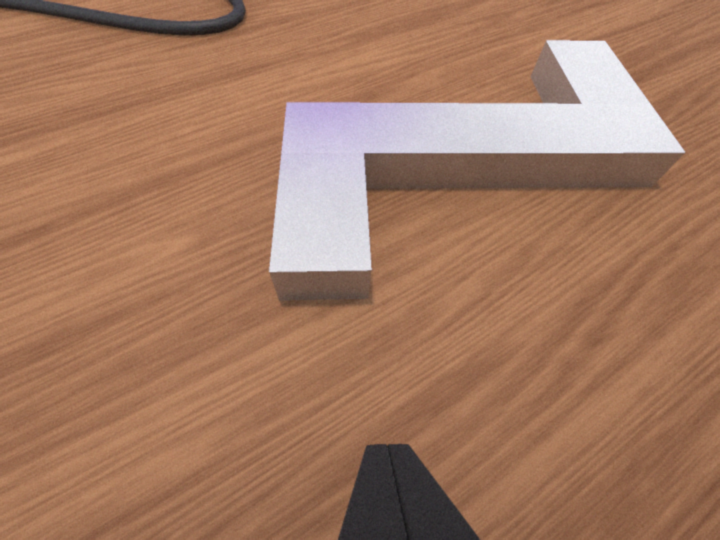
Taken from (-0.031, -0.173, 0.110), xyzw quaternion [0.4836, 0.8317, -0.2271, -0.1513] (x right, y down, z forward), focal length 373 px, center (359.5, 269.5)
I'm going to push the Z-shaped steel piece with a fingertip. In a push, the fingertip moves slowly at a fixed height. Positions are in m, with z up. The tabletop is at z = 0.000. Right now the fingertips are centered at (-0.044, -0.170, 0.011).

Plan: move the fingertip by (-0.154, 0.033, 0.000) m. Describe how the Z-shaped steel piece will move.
It slides, and turns counterclockwise by about 10° (seen from above).

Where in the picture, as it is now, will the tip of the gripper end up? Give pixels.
(624, 137)

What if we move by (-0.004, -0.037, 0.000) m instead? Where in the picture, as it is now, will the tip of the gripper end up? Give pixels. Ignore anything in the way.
(272, 363)
